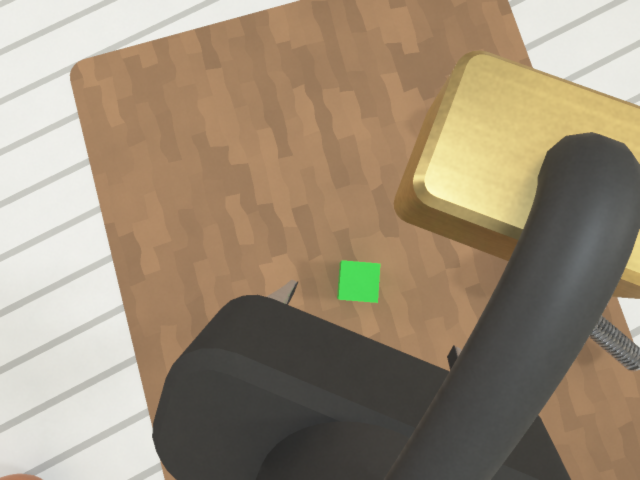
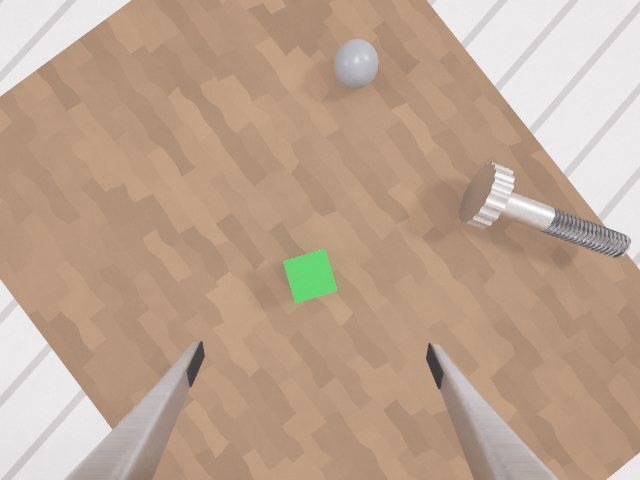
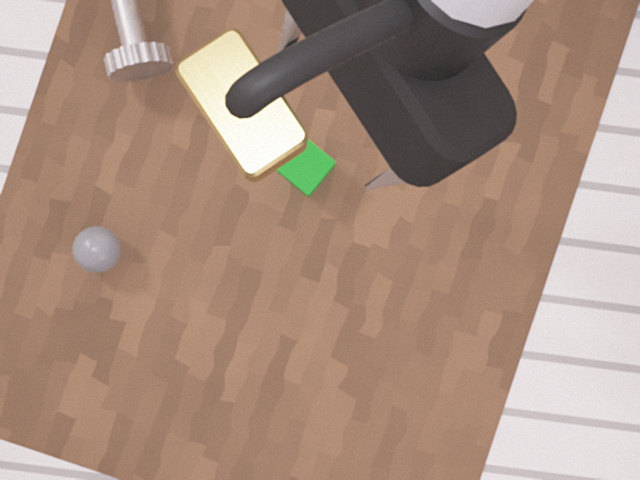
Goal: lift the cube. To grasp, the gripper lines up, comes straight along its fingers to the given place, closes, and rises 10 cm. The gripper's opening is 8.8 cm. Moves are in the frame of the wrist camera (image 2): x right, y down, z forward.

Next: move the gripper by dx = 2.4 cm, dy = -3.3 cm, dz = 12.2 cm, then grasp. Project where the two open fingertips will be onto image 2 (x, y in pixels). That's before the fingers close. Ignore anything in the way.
(291, 253) and (407, 254)

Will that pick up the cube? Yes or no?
No

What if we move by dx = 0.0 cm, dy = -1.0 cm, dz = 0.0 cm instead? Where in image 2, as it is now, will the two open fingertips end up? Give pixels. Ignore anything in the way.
(203, 321) and (427, 324)

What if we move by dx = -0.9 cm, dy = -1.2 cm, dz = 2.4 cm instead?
(201, 305) and (391, 307)
